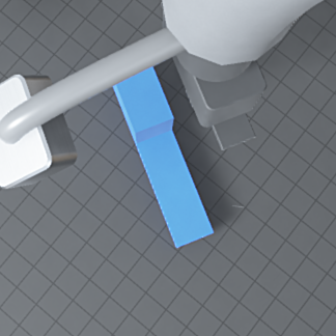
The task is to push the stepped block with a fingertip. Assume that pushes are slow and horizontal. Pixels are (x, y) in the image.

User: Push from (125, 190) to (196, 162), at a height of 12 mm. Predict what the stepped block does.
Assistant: It slides, and turns counterclockwise by about 35° (seen from above).
